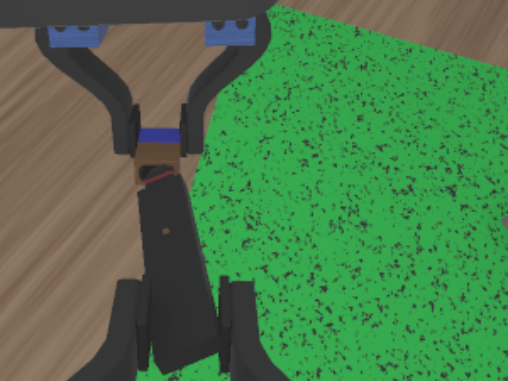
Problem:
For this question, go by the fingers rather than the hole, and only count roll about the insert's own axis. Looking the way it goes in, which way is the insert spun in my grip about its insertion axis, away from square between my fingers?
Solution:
Counterclockwise
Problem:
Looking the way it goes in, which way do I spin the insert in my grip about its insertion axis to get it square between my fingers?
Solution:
Clockwise
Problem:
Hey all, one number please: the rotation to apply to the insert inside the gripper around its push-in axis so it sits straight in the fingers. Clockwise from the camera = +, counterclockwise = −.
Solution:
21°
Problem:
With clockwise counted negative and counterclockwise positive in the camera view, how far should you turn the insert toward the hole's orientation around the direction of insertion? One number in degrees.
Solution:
-21°
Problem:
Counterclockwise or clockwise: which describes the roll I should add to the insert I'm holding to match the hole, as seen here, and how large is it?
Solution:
Clockwise, 21°.
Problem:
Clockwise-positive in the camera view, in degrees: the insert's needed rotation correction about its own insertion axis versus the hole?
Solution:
21°
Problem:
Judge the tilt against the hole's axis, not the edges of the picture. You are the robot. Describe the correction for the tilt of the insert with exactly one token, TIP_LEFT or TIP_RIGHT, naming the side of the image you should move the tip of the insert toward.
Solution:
TIP_RIGHT
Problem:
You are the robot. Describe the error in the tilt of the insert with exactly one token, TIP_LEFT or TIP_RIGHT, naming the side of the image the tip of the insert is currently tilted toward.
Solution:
TIP_LEFT
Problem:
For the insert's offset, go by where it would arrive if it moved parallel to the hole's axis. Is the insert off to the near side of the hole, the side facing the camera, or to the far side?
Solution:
near
